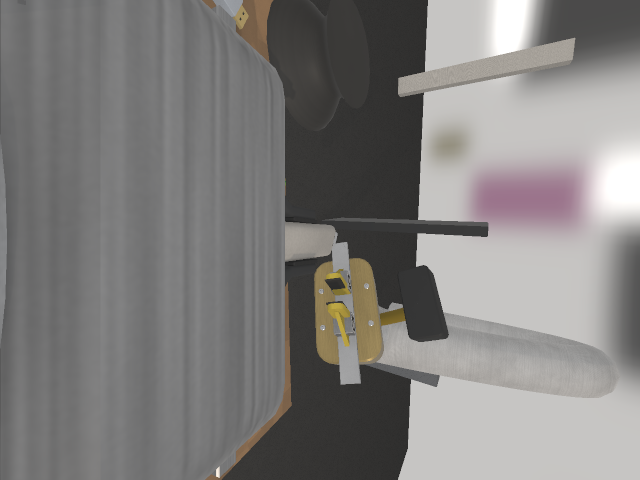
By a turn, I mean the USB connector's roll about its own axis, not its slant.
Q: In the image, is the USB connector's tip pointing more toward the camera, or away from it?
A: Away
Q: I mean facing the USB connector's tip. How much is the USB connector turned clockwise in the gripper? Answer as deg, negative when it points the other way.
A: -14.7
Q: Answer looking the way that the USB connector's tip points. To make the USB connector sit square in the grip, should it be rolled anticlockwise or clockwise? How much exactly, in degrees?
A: Anticlockwise, 14.7°
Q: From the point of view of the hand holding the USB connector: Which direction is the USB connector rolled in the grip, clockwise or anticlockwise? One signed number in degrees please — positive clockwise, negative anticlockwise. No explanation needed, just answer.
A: 14.7
